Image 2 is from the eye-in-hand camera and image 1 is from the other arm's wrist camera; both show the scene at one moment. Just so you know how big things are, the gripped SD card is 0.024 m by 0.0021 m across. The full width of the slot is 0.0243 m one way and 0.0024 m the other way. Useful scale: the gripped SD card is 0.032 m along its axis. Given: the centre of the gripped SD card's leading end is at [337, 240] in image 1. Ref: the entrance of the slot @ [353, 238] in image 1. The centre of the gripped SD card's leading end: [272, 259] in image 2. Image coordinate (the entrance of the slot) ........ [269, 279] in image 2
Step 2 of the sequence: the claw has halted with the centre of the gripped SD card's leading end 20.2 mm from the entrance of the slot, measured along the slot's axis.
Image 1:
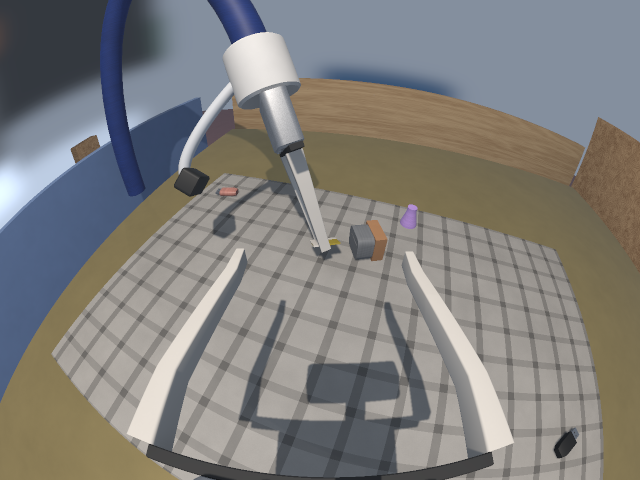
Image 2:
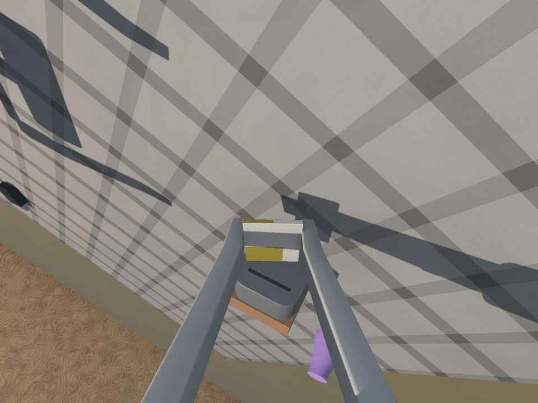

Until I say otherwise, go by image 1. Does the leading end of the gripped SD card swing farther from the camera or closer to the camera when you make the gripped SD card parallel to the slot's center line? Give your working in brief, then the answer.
If it were straight, the gripped SD card would be seen about 78° from end-on
It's seen about 75° from end-on
Its tail end leans 78 - 75 = 3° closer to the camera, so its leading end points farther from the camera
So: closer

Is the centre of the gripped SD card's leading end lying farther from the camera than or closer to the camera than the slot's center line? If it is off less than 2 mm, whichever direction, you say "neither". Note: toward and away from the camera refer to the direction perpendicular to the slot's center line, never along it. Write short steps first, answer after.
Image 1: leading end at [337, 240], slot at [353, 238]
Image 2: leading end at [272, 259], slot at [269, 279]
Let g be the gap along the axis, d the offset away from image 1's camera, and s the offset downward in image 1
s ≈ 1.0 mm
In image 1 it looks 19.6 mm out along the axis: 0.96 g + 0.27 d = 19.6
In image 2 it looks 0.0 mm across the axis (right is positive): 0.92 d - 0.39 s = 0.0
Solving: g = 20.3 mm, d = 0.4 mm
So: neither

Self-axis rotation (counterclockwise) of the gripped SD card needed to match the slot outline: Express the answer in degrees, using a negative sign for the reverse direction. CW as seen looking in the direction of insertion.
-26

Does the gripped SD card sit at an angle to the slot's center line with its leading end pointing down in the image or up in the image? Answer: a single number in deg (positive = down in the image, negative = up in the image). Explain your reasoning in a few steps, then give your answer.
Leading end at [337, 240]
30 mm back along its center line: [313, 243]
If it were straight, that would be at [313, 242]
The difference has a component of 0.6 px down in the image
At about 0.84 px/mm, that's 0.6 / 0.84 = 0.7 mm
Its tail end leans asin(0.7 / 30) = 1° that way, so its leading end points up in the image
So: -1

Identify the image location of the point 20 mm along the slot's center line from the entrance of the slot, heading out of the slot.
[337, 239]

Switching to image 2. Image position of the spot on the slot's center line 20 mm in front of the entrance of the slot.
[271, 261]

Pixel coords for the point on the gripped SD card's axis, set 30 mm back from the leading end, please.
[272, 224]

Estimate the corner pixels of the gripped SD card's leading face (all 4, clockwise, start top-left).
[246, 256], [297, 257], [297, 261], [246, 260]

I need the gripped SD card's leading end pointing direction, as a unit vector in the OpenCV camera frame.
[0.00, 0.59, 0.81]

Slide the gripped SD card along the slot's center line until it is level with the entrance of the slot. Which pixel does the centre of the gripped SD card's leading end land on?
[269, 277]

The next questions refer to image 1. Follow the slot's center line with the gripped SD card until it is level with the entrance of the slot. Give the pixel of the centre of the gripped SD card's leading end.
[353, 239]
